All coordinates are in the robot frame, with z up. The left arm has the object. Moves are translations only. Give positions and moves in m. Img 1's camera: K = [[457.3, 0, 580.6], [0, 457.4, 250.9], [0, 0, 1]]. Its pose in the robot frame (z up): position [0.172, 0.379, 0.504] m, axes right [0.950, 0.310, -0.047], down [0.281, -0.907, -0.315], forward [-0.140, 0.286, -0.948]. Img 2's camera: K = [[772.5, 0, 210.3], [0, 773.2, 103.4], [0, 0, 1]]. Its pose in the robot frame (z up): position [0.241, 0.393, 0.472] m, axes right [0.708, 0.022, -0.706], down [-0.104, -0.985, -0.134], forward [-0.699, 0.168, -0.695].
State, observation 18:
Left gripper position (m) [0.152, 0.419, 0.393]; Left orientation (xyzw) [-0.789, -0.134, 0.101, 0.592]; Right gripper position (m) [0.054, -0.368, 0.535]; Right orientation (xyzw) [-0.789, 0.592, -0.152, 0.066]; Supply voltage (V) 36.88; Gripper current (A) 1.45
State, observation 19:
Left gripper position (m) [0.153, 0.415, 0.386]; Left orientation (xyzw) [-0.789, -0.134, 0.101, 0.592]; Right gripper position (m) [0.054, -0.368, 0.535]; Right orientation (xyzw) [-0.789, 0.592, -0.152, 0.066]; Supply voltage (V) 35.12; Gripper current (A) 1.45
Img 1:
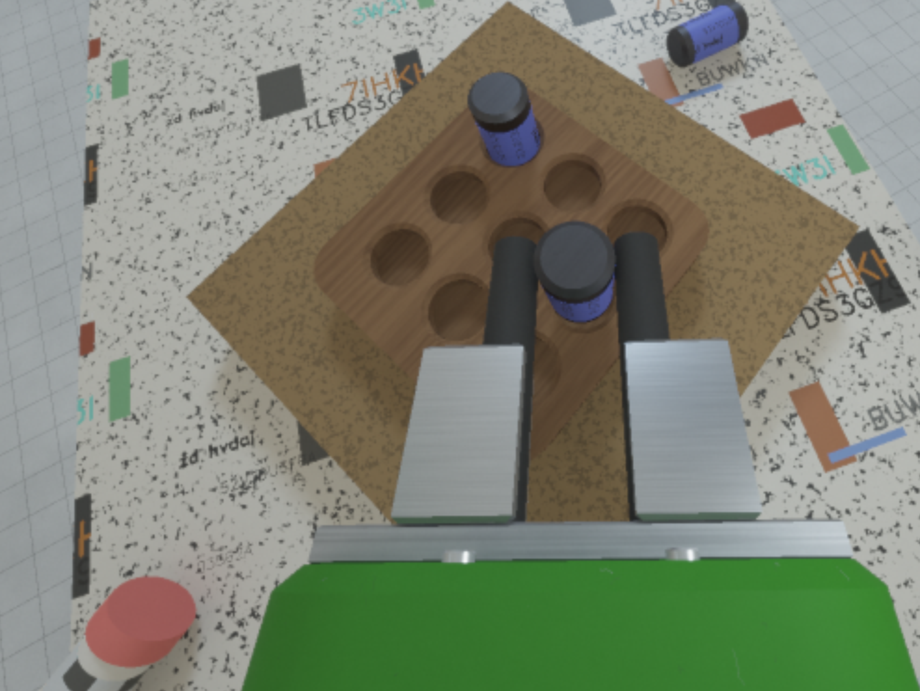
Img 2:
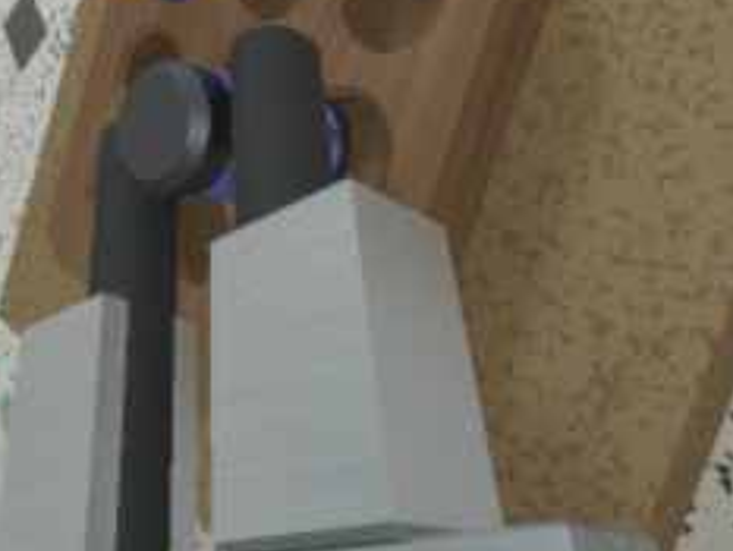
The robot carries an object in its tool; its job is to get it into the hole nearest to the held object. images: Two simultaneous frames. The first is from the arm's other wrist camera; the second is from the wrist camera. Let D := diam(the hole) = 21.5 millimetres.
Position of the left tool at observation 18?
[0.152, 0.419, 0.393]
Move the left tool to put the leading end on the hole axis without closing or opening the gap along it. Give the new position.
[0.153, 0.416, 0.386]
